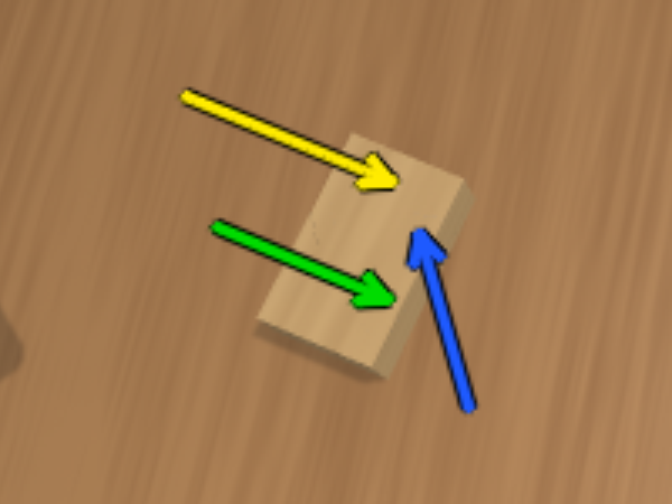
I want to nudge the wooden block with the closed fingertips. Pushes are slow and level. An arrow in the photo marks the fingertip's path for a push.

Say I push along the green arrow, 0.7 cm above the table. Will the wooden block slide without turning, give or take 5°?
No.
